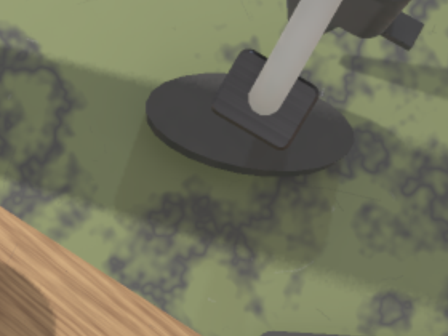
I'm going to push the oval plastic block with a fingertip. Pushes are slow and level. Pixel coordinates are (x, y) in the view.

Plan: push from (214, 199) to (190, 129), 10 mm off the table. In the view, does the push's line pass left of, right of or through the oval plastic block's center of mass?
Left of it

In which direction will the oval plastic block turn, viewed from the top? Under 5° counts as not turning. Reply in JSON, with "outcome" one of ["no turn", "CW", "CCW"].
{"outcome": "CW"}
